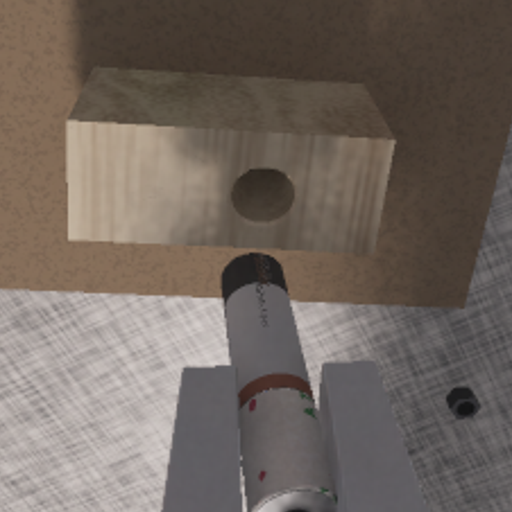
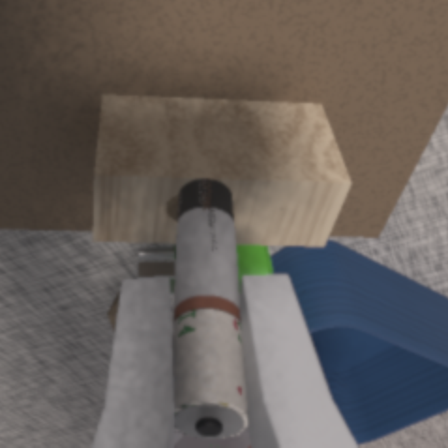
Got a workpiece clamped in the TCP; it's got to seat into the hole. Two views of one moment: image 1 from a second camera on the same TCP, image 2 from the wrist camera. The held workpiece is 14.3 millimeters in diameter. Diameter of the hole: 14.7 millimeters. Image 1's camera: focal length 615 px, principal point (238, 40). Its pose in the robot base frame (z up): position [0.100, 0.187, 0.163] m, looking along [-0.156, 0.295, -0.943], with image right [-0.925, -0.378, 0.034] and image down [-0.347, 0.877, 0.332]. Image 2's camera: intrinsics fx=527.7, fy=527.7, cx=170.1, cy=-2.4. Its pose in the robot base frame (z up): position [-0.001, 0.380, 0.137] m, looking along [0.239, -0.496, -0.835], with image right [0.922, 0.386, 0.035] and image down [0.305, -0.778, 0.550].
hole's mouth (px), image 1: (263, 197)
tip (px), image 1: (251, 276)
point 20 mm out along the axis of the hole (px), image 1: (270, 255)
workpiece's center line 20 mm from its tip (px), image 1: (265, 350)
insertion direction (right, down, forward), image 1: [-0.03, -0.33, 0.94]
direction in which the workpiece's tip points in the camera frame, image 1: [-0.11, -0.39, 0.91]
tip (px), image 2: (205, 196)
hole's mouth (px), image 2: (190, 209)
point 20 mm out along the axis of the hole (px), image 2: (195, 278)
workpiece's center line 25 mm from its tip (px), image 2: (206, 288)
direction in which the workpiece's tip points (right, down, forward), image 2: [0.04, -0.50, 0.87]
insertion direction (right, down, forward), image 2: [-0.03, -0.55, 0.83]
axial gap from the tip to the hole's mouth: 7.1 mm
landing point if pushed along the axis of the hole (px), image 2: (202, 173)
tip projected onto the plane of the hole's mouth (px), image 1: (250, 255)
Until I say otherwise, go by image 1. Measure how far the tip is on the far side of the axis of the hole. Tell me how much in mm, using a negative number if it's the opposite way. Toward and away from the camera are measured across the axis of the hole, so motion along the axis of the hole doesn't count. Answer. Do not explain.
15.7
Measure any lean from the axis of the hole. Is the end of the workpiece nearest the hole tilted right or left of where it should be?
left
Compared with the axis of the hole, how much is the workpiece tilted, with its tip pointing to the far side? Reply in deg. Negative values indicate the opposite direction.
-4
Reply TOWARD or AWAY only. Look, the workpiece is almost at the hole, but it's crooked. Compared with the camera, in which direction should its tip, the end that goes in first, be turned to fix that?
AWAY
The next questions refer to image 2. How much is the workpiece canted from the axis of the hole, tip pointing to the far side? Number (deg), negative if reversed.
4
